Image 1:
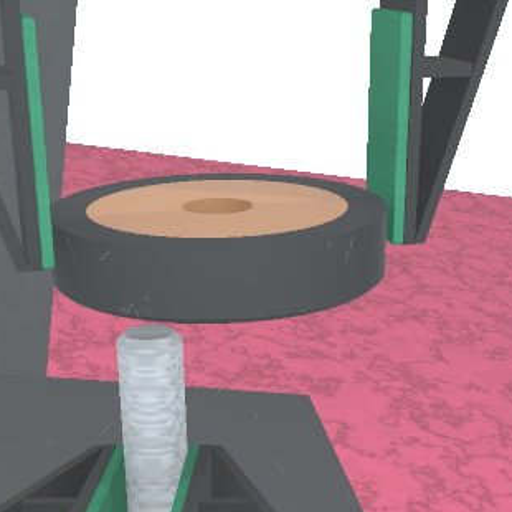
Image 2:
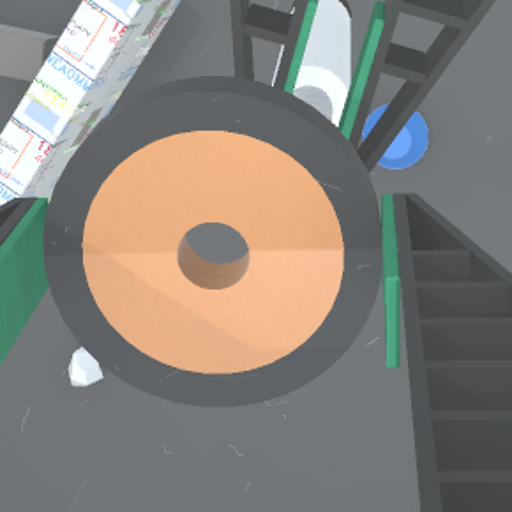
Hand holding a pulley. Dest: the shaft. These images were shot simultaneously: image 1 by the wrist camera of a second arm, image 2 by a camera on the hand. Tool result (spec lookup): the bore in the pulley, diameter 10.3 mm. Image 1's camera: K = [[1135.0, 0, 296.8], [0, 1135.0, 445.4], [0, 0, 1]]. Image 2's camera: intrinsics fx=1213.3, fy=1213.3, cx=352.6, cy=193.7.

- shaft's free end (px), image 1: x=149, y=332
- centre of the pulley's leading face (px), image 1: x=220, y=273
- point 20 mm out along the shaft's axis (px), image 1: x=141, y=193
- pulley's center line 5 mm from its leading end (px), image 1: x=219, y=239
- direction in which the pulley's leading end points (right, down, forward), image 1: [0.01, 0.91, 0.41]
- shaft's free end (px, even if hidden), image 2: x=296, y=204
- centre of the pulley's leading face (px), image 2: x=220, y=231
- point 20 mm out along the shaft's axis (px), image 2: x=290, y=251
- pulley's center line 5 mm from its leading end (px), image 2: x=216, y=243
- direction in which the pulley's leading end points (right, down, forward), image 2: [-0.01, -0.32, 0.95]
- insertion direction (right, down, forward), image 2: [0.00, -0.32, 0.95]
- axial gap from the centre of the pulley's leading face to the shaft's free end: 7.3 mm
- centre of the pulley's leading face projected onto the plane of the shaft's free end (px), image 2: x=224, y=215
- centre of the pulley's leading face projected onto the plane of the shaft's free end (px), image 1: x=221, y=321
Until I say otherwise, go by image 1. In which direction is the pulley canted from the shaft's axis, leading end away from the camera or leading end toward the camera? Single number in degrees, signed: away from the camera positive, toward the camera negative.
0.2
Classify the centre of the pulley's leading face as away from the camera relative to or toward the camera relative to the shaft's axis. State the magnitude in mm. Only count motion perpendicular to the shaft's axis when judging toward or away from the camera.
away, 3.7 mm
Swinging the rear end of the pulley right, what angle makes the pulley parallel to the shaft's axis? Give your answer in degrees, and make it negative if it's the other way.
0.4
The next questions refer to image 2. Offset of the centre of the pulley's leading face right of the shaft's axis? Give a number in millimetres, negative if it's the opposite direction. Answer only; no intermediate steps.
-10.5
